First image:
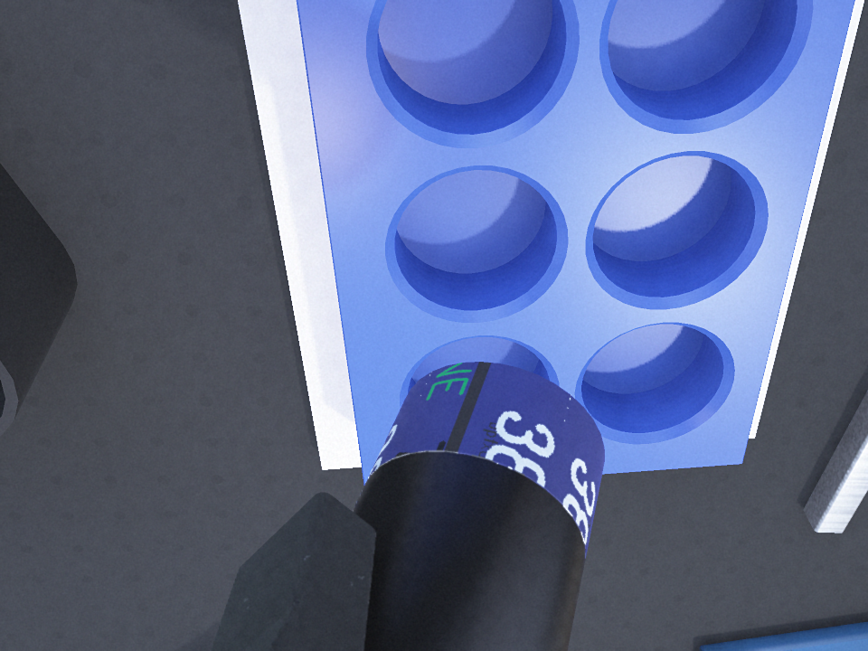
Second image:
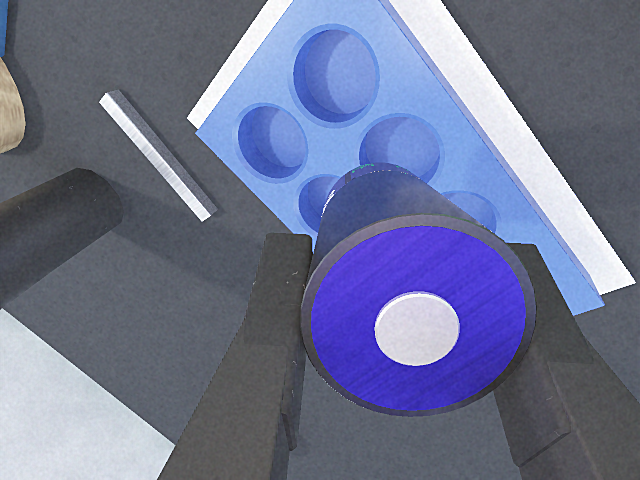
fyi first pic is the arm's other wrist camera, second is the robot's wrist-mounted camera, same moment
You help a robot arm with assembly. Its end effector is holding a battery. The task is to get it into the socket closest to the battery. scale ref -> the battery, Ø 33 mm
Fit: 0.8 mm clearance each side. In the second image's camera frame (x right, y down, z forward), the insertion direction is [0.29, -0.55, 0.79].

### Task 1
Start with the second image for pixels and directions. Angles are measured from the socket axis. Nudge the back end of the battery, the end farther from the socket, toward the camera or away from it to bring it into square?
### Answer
Away from it
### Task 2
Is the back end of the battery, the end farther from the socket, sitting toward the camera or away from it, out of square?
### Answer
Toward the camera
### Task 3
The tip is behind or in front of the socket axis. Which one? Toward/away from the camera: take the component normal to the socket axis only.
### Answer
in front
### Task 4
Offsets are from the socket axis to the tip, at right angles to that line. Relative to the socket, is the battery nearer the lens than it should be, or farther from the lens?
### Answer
Nearer
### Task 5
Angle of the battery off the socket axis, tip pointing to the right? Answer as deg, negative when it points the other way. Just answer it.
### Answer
-10
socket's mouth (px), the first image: (476, 249)
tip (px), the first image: (500, 439)
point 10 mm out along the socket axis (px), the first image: (481, 275)
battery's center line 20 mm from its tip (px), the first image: (467, 540)
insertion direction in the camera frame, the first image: [-0.06, -0.60, 0.80]
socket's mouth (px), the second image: (397, 159)
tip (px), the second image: (377, 217)
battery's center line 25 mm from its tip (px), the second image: (386, 244)
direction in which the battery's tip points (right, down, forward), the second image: [0.06, -0.33, 0.94]
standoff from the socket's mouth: 0.0553 m
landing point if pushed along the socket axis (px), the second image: (398, 154)
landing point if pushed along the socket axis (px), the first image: (469, 255)
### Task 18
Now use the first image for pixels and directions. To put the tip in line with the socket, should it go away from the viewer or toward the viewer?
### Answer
toward
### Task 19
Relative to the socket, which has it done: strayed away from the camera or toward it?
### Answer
away
